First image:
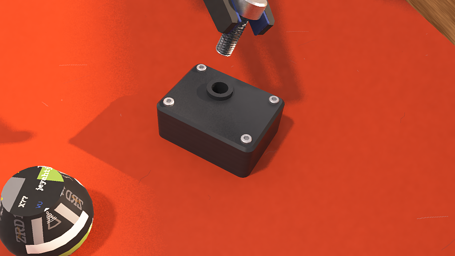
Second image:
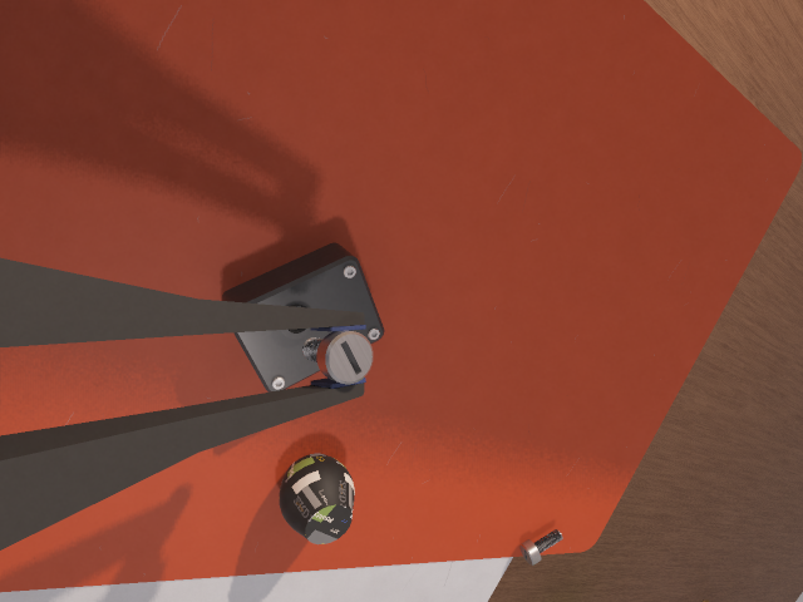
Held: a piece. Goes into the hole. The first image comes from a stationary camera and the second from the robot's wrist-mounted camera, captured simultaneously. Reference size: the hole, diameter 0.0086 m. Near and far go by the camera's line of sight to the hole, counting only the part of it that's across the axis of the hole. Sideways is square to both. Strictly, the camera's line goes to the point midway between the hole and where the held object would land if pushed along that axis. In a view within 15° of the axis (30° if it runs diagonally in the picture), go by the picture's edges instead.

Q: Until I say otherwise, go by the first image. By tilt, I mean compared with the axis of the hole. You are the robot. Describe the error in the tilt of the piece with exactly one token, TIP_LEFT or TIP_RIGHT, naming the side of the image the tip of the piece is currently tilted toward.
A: TIP_LEFT
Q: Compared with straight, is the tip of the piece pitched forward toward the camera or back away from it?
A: The tip is pitched forward toward the camera.
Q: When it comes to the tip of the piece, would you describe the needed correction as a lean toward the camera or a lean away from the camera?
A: Away
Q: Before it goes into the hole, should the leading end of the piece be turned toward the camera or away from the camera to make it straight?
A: away
